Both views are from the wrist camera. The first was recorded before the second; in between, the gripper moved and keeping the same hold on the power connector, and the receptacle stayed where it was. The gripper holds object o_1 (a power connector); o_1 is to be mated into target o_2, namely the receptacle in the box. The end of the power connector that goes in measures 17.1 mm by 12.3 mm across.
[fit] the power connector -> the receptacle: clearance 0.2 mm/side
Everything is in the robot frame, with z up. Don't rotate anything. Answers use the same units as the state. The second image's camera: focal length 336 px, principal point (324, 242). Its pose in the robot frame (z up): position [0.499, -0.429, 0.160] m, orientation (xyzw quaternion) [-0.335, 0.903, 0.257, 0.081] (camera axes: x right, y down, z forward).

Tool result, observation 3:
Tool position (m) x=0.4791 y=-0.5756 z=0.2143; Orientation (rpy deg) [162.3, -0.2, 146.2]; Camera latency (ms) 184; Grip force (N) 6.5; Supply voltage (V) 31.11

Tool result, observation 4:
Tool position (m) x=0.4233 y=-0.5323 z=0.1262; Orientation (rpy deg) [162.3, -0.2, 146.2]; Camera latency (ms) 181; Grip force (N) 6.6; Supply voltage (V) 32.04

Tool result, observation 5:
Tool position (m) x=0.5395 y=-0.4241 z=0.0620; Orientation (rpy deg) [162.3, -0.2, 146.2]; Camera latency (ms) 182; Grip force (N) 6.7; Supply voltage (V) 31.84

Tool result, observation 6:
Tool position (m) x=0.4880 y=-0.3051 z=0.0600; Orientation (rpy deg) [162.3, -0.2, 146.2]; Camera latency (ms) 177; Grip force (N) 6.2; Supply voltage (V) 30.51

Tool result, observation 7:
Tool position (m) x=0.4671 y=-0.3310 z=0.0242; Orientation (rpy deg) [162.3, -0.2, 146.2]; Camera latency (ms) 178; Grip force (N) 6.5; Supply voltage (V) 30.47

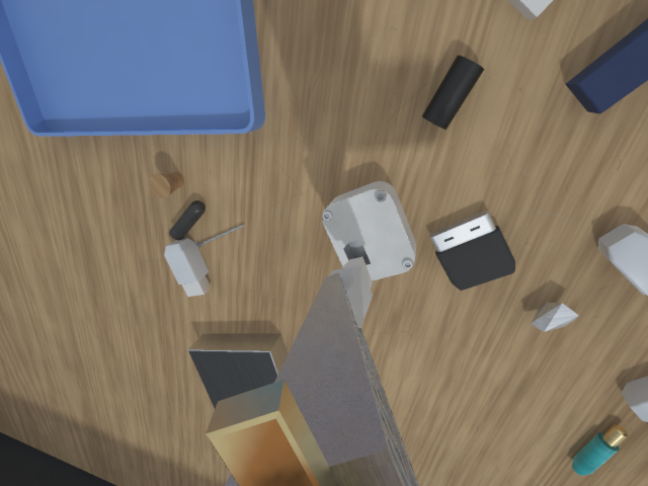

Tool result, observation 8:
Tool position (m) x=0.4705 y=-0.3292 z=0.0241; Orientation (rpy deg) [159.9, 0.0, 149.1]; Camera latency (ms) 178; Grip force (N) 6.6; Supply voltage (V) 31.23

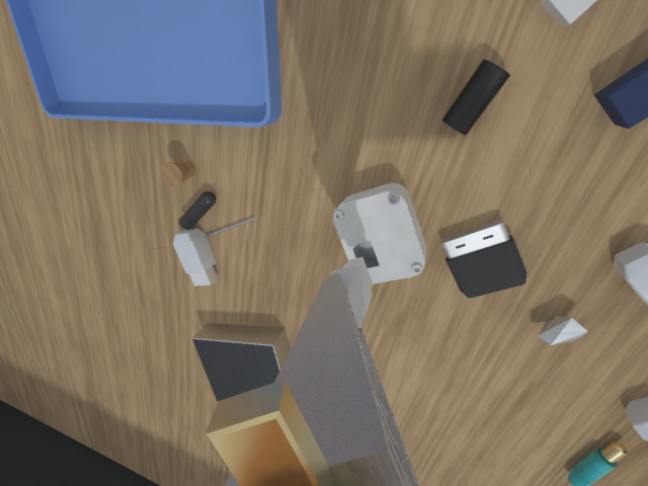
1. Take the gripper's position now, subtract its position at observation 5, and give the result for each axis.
x=-0.0690 y=0.0949 z=-0.0379

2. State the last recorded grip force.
6.6 N

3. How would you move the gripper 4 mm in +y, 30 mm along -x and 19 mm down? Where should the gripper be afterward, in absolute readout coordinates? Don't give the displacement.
x=0.4405 y=-0.3252 z=0.0051

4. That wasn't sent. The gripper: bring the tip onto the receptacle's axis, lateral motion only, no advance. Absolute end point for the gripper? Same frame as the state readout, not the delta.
x=0.4706 y=-0.3290 z=0.0241
